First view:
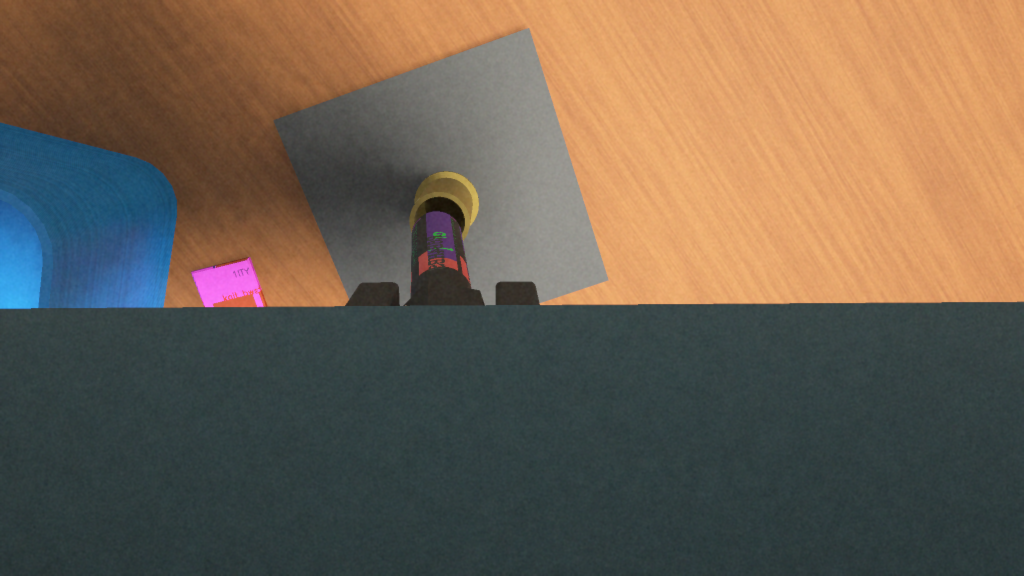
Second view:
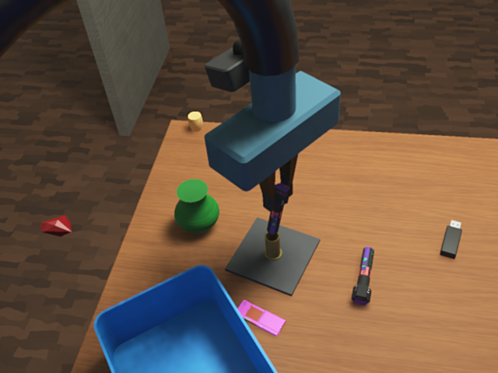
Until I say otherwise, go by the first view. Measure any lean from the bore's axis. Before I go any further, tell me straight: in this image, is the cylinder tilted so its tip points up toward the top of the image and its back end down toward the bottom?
Yes
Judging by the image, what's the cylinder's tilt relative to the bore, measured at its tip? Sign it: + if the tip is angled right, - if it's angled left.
-6°
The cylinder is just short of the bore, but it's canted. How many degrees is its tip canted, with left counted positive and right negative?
+6°
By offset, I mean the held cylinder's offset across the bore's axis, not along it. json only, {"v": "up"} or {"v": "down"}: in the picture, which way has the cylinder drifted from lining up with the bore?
{"v": "down"}
